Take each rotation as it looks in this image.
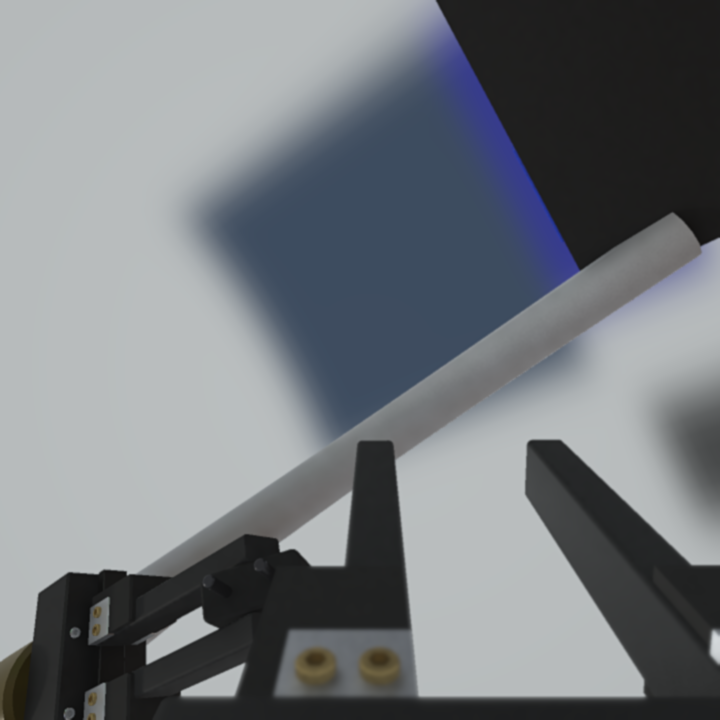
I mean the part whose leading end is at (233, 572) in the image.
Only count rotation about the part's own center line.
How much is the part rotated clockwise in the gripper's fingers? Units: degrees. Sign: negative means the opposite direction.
-2.4
